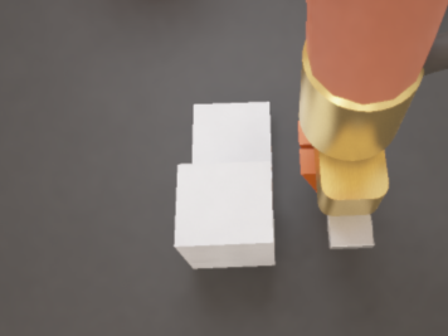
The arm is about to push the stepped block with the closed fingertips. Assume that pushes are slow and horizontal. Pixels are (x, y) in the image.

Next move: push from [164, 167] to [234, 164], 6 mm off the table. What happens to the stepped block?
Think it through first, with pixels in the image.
In the image, it goes mostly right.
The center of mass is at [230, 198]. Projected to the push's height, it's at [233, 207].
The push's line passes above the center of mass.
Pushing right, above the center of mass, turns it clockwise.
Answer: It slides, and turns clockwise by about 35° (seen from above).
